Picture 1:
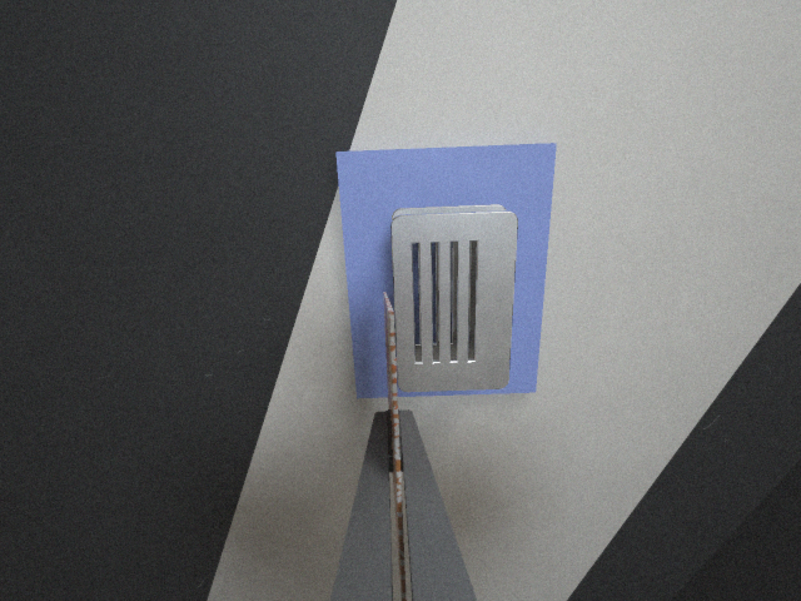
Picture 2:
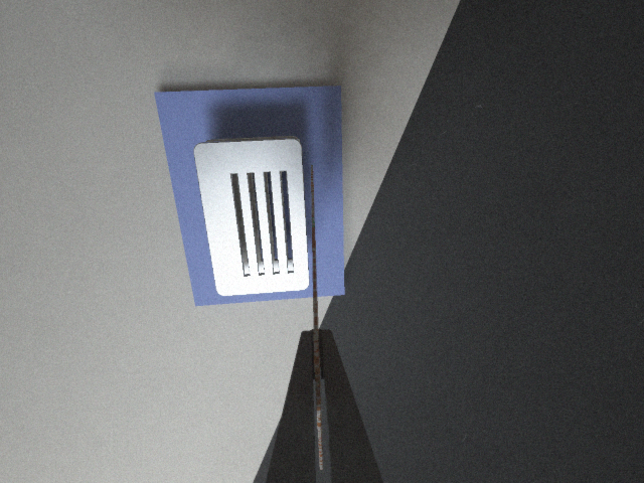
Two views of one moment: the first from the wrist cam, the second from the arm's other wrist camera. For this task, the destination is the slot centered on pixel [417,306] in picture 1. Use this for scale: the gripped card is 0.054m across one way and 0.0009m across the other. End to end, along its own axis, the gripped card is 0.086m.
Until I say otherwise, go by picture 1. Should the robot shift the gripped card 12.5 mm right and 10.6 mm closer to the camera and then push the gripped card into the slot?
Not yet. Tilt the gripped card's tail end 3° left and 17° farther from the camera, pivoting on its tip. Then make that move, and guide it straight in.
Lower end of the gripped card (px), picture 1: (387,363)
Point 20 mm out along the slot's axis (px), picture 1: (419,324)
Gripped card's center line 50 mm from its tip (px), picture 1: (391,402)
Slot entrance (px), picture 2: (287,224)
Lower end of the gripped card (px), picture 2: (314,222)
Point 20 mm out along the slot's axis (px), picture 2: (286,237)
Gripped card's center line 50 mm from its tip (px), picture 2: (316,310)
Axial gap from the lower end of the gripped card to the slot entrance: 31.3 mm
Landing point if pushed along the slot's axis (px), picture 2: (310,204)
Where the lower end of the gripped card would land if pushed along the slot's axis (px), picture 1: (389,329)
